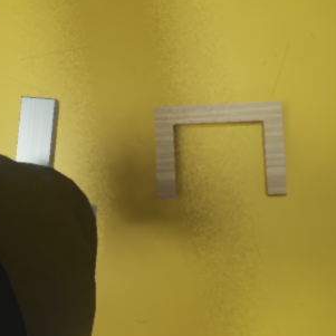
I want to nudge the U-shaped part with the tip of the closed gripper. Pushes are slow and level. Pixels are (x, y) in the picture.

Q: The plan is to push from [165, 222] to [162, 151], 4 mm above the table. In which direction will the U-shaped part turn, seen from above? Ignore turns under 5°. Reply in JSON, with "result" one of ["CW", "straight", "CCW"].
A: {"result": "CW"}
